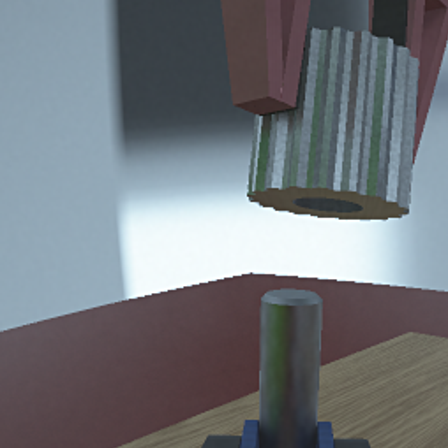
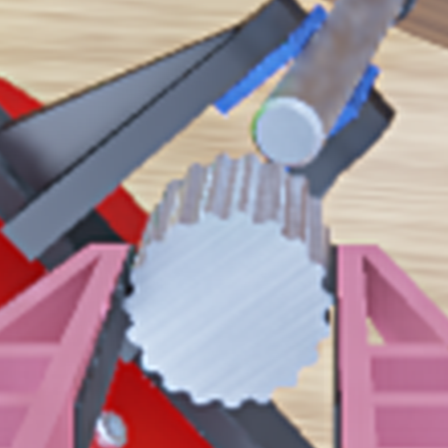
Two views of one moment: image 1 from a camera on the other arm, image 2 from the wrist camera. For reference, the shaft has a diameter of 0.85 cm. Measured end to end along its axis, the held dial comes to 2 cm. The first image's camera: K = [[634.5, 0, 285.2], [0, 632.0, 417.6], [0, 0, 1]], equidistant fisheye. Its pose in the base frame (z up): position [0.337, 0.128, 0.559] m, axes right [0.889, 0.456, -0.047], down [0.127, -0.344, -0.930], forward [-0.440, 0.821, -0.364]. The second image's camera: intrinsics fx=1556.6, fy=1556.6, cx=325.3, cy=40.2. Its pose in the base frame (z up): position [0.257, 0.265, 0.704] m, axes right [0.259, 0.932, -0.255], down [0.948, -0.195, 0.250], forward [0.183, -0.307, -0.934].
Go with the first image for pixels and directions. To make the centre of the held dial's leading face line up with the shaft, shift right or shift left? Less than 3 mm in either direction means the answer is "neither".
Left
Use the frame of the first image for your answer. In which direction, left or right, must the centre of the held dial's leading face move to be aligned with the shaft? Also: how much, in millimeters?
Left, 4.3 mm
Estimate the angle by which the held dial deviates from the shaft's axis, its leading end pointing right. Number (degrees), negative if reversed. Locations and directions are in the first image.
-3
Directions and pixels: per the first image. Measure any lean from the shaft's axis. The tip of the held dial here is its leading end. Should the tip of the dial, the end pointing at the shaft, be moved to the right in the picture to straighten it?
Yes
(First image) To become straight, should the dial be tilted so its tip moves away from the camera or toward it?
It should be tilted so its tip moves away from the camera.
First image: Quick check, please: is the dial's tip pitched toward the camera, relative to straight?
Yes
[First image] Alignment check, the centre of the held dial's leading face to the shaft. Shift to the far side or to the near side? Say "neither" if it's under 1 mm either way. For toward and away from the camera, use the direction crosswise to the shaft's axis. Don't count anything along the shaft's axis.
Far side
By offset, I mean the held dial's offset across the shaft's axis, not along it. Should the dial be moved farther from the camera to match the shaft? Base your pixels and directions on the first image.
Yes
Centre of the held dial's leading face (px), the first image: (327, 205)
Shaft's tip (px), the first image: (291, 293)
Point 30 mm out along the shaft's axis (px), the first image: (297, 74)
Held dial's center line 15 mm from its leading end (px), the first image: (338, 93)
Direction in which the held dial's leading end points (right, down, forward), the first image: [-0.09, 0.98, 0.15]
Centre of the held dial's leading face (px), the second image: (239, 240)
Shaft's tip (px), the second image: (285, 135)
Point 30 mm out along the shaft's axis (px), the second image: (210, 250)
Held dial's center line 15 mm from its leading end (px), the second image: (231, 292)
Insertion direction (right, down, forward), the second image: [0.21, -0.31, 0.93]
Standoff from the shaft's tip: 12.6 mm
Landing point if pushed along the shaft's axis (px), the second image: (268, 193)
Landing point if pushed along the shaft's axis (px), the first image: (324, 304)
